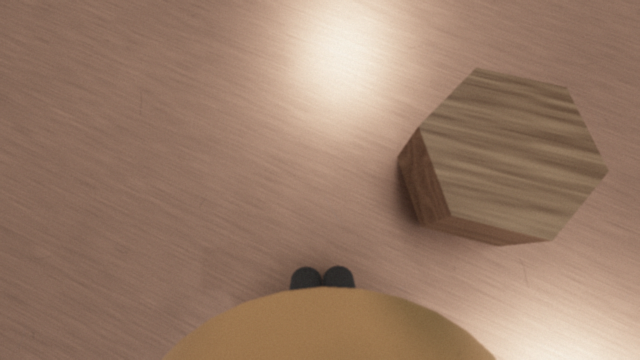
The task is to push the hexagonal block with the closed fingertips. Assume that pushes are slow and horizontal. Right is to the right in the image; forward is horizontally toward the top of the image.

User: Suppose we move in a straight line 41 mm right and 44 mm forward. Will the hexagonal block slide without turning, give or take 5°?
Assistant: No
